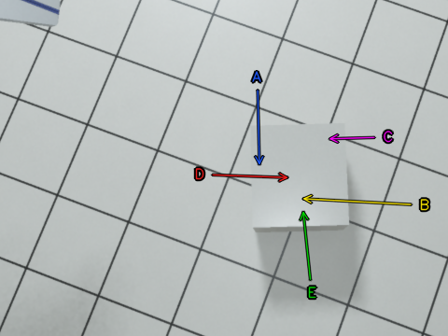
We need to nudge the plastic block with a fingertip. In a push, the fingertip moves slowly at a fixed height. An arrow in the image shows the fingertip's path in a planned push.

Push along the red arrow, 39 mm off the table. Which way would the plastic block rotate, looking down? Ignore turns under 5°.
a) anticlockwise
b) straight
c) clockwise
b
